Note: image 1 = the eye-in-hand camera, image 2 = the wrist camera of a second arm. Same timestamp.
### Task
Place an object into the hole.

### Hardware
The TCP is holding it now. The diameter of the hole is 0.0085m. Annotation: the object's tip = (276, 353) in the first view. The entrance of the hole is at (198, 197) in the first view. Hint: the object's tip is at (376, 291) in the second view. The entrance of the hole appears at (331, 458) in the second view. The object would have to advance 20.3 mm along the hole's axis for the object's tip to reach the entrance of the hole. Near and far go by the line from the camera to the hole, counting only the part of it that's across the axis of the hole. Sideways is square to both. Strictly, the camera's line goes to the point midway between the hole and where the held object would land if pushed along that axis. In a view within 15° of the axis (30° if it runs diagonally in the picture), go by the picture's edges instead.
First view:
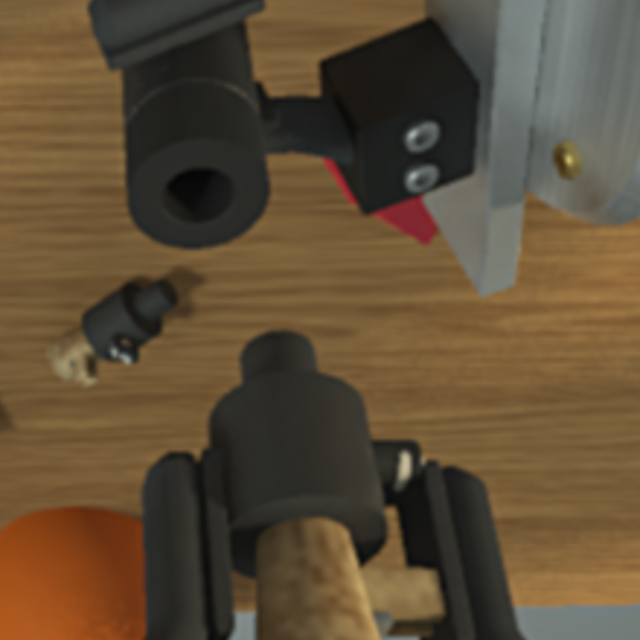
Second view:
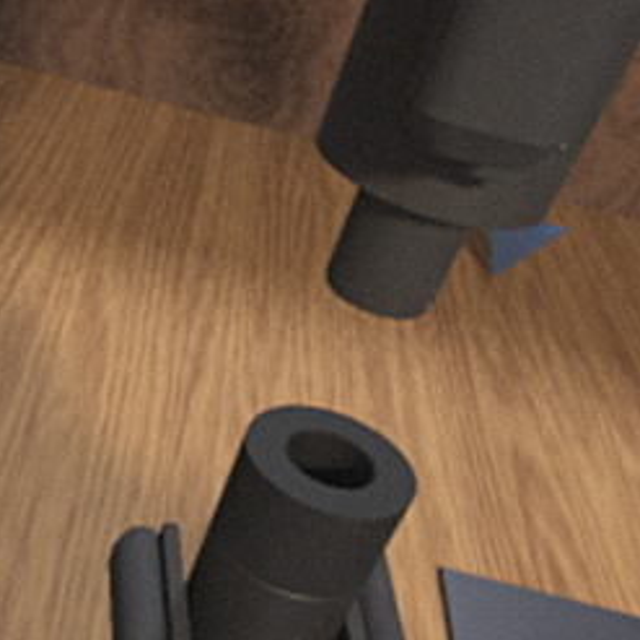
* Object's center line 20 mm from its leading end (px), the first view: (297, 506)
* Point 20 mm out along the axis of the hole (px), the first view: (210, 325)
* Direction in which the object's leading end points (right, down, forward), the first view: [0.00, -0.82, 0.57]
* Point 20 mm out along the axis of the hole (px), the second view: (423, 266)
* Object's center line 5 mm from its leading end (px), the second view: (403, 229)
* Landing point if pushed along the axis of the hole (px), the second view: (283, 494)
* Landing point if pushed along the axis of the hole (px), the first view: (258, 224)

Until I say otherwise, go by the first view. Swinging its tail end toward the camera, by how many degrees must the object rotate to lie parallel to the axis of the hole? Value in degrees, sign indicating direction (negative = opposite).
0

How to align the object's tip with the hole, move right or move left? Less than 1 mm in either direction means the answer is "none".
Left

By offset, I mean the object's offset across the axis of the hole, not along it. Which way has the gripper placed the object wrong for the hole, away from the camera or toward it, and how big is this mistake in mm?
Away from the camera, 5.7 mm.
